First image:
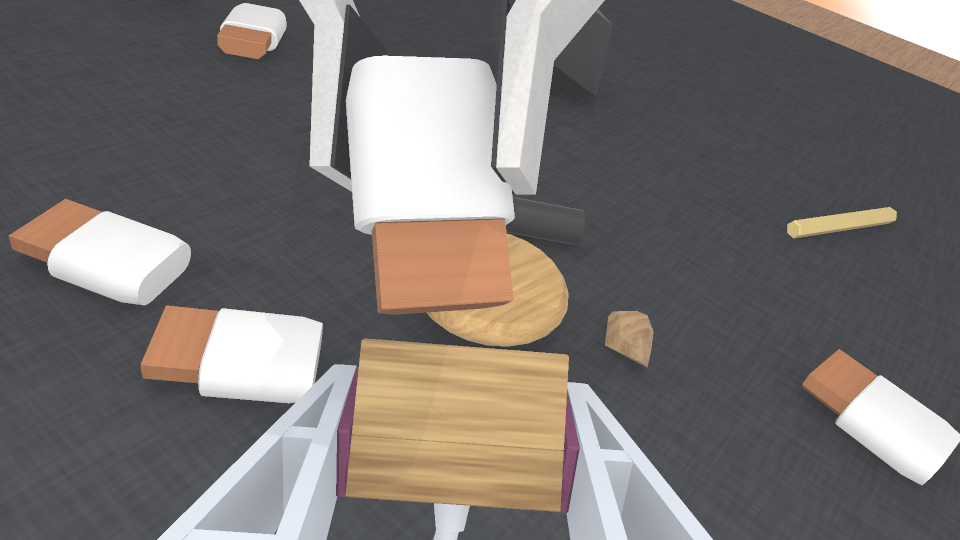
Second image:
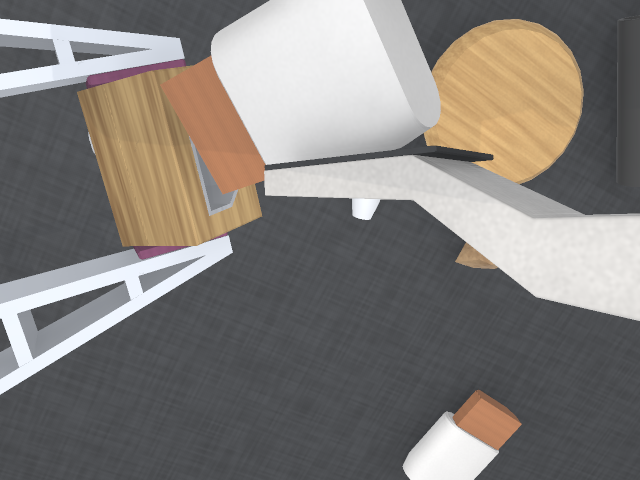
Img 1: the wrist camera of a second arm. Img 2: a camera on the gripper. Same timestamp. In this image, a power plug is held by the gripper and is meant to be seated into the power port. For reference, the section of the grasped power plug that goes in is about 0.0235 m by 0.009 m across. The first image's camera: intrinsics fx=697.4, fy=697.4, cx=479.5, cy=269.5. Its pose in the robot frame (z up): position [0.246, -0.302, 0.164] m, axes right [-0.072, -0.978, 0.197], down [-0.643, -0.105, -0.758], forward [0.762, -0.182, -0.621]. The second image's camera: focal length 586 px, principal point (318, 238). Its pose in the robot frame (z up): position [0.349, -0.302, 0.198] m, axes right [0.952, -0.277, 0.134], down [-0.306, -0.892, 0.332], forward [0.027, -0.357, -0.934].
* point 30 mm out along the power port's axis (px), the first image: (476, 194)
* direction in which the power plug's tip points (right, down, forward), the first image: [0.10, 0.98, -0.16]
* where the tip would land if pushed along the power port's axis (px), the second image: (183, 136)
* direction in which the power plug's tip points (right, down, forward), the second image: [-0.76, 0.18, 0.62]
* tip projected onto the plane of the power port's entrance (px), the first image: (440, 345)
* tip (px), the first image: (444, 308)
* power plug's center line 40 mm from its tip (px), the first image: (424, 98)

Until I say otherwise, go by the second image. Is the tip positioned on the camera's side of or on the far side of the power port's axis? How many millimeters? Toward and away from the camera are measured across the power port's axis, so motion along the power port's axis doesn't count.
camera's side, 7 mm

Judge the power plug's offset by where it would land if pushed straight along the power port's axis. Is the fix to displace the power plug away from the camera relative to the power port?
Yes

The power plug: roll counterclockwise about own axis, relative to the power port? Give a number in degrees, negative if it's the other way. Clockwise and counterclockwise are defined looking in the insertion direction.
12

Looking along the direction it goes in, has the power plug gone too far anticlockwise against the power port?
Yes
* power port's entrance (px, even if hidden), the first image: (464, 349)
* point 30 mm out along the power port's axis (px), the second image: (326, 134)
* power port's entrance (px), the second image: (213, 150)

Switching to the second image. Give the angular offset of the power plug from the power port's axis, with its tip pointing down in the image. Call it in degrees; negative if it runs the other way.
10

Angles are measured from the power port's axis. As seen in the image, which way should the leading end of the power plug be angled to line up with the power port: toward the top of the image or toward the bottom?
top
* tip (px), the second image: (205, 132)
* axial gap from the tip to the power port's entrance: 7 mm
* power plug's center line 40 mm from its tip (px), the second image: (372, 57)

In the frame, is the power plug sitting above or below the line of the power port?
Above

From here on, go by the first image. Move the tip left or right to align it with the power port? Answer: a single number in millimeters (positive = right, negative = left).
4

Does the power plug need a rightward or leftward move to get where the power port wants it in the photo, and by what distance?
Rightward, 4 mm
